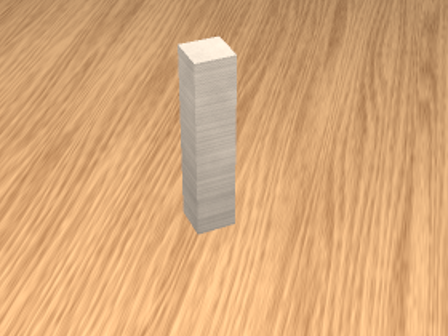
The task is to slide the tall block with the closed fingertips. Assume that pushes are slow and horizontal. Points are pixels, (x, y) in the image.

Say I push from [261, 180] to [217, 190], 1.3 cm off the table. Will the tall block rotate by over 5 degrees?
Yes.
